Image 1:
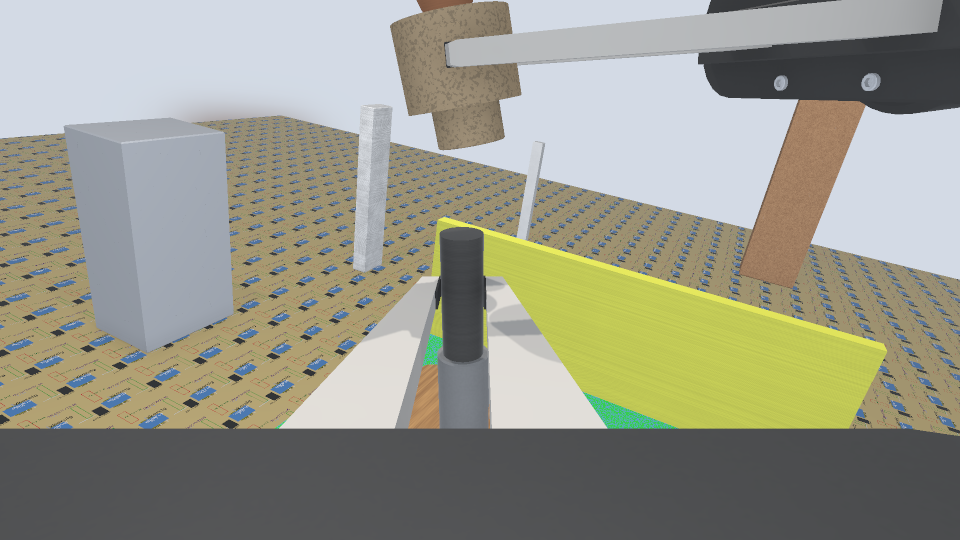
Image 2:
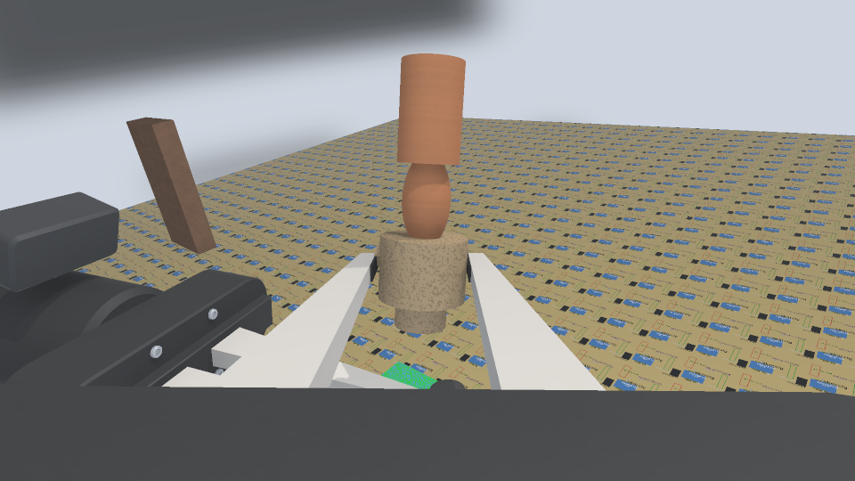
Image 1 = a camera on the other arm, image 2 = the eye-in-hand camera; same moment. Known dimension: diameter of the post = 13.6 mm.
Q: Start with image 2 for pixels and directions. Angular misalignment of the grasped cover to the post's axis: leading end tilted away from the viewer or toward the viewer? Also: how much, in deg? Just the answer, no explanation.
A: 8° toward
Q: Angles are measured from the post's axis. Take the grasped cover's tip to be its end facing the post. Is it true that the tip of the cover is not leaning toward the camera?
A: No
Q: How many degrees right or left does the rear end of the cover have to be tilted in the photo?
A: 7° left.
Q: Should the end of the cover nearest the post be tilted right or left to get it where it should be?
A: right
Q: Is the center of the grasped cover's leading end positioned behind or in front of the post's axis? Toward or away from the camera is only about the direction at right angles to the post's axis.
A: in front
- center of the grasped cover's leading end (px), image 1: [471, 143]
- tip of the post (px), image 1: [461, 233]
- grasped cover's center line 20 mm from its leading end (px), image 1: [458, 67]
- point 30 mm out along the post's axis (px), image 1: [460, 133]
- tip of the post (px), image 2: [447, 389]
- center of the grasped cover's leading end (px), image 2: [420, 325]
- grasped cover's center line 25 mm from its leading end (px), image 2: [423, 257]
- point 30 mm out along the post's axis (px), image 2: [443, 318]
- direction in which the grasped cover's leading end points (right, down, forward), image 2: [-0.05, 0.99, 0.16]
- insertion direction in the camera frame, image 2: [0.06, 0.95, 0.31]
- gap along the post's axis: 28.5 mm
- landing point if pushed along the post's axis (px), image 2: [425, 392]
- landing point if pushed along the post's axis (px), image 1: [472, 241]
